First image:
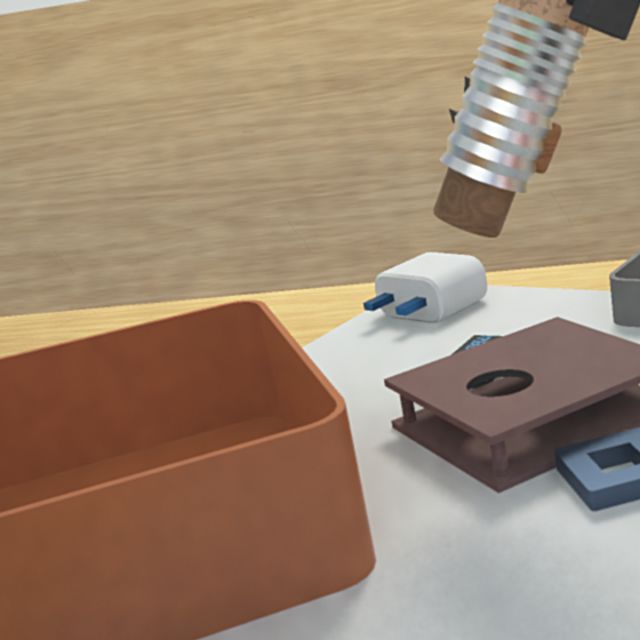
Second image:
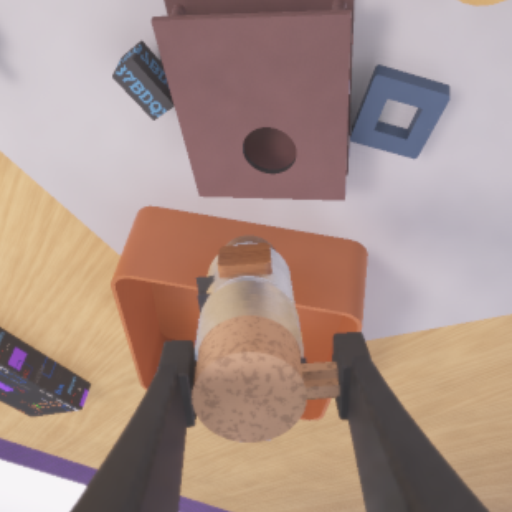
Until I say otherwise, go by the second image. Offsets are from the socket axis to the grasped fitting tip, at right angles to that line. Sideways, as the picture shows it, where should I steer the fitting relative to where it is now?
Further left
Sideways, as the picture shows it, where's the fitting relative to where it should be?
Too far right
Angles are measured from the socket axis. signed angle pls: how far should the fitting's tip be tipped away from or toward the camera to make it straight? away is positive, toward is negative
-28°
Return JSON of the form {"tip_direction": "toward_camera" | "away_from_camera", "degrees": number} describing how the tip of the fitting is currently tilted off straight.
{"tip_direction": "away_from_camera", "degrees": 28}
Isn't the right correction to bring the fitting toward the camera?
Yes
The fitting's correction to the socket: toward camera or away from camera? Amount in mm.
Toward camera, 5.1 mm.
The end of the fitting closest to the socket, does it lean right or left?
It leans left.
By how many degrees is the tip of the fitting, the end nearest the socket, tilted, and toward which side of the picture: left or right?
5° to the left
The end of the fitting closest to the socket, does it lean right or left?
It leans left.
